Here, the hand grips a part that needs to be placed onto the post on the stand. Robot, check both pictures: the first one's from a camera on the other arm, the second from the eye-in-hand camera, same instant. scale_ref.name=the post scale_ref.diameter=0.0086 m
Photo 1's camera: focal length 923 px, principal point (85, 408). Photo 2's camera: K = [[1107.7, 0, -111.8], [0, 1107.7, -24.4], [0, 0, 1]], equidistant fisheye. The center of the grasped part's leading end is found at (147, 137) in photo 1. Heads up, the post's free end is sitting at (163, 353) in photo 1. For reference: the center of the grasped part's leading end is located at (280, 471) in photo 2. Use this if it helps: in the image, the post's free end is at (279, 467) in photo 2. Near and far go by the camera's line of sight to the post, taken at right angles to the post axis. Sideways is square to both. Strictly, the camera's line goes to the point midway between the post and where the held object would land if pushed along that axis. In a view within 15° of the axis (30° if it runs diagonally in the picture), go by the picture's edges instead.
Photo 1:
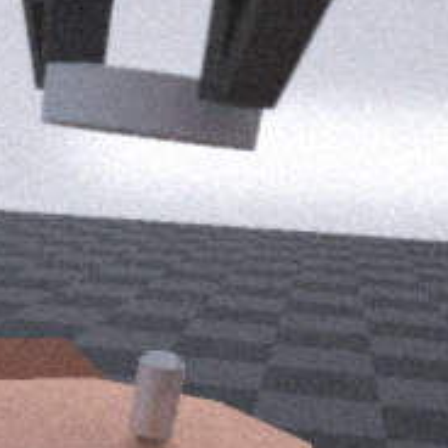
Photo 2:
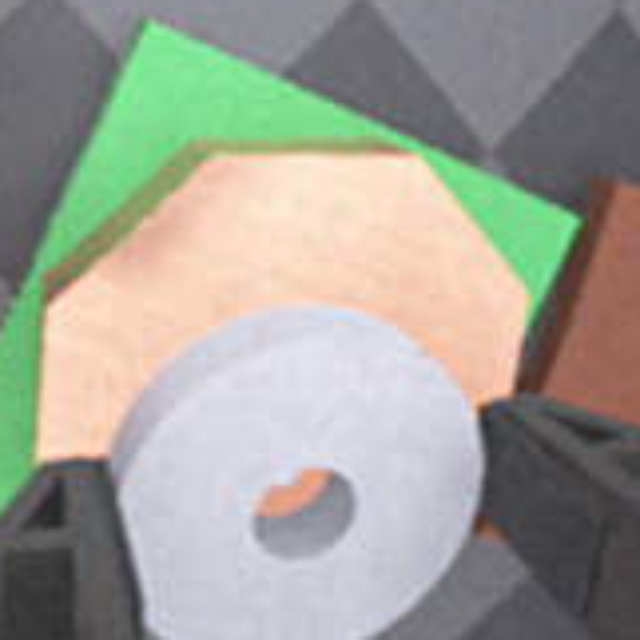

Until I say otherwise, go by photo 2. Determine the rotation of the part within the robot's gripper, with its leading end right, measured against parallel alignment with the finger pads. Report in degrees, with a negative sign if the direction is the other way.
0

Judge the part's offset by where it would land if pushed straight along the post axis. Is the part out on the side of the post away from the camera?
No

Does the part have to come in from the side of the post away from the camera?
No
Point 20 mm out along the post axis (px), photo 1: (181, 245)
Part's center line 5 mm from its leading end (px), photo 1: (152, 102)
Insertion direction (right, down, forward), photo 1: [-0.13, 0.95, 0.27]
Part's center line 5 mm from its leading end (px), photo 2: (295, 497)
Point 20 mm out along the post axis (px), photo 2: (323, 546)
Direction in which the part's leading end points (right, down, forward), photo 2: [0.06, -0.05, 1.00]
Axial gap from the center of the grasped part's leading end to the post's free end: 37.2 mm
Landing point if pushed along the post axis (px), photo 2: (200, 330)
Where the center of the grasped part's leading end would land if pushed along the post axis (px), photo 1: (113, 373)

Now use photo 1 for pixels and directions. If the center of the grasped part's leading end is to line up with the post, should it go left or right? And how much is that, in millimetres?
Right, 8.1 mm

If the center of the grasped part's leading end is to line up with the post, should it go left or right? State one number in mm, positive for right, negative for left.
+8.1
